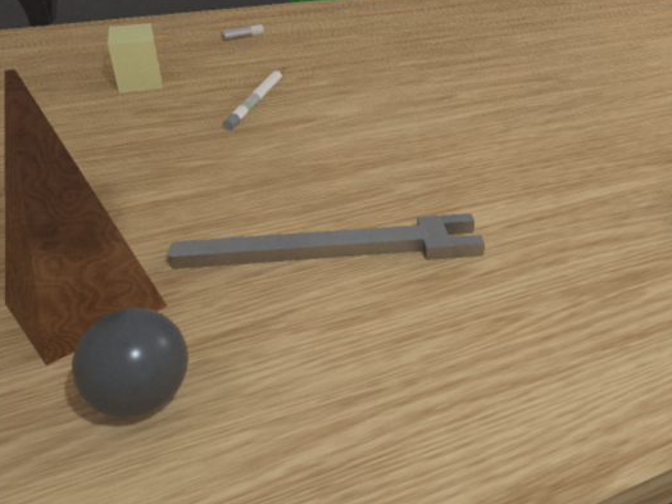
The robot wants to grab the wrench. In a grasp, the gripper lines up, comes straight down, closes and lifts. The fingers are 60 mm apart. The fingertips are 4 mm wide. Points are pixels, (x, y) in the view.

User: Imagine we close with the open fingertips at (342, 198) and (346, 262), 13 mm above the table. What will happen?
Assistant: The fingers miss it, and close on air.
